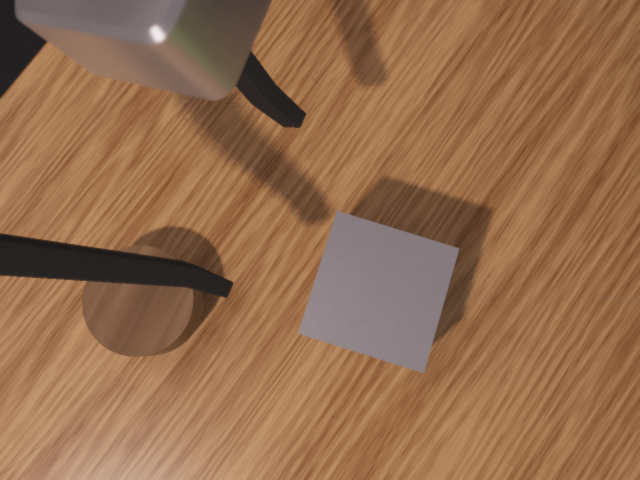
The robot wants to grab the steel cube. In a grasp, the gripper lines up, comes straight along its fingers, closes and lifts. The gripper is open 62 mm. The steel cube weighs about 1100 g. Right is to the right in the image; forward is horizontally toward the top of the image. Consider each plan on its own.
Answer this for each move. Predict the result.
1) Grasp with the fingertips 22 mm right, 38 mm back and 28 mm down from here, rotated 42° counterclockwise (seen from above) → It slips out of the fingers as they lift.
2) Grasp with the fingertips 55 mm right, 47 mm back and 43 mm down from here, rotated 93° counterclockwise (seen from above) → A finger hits the steel cube on the way in.
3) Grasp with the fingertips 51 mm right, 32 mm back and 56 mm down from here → It's held firmly, and lifts cleanly.
